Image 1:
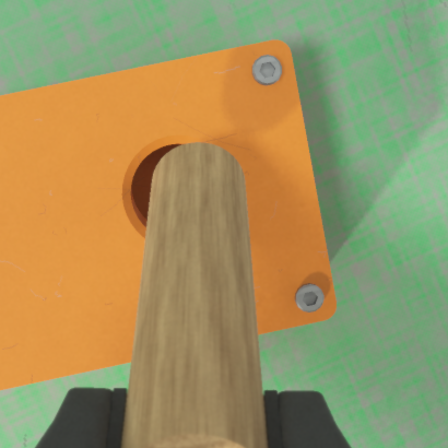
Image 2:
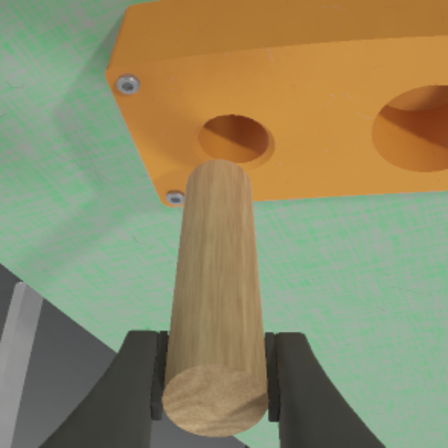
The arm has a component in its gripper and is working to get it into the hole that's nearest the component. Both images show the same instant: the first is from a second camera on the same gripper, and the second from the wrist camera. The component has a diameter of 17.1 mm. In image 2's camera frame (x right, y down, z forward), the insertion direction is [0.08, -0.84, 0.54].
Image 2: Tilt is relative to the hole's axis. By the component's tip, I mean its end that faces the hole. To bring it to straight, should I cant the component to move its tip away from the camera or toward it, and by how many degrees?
Tip toward the camera, 24.4°
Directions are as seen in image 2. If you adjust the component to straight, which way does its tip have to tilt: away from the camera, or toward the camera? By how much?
Toward the camera, 24.4 degrees
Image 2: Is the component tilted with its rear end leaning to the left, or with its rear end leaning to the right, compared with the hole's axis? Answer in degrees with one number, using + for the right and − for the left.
2.4
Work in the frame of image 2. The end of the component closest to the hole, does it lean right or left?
It leans left.
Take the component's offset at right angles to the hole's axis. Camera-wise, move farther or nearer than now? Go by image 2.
Nearer
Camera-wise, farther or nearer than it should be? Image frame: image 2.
Farther
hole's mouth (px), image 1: (179, 193)
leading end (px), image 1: (198, 185)
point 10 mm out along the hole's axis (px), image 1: (181, 195)
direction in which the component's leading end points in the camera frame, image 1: [0.01, -0.54, 0.84]
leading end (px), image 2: (218, 189)
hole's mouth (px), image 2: (233, 144)
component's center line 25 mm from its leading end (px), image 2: (217, 239)
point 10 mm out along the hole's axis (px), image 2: (230, 172)
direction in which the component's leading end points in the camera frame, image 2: [0.01, -0.54, 0.84]
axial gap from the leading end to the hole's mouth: 1.43 cm
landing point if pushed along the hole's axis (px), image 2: (222, 149)
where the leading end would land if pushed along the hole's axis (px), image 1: (193, 182)
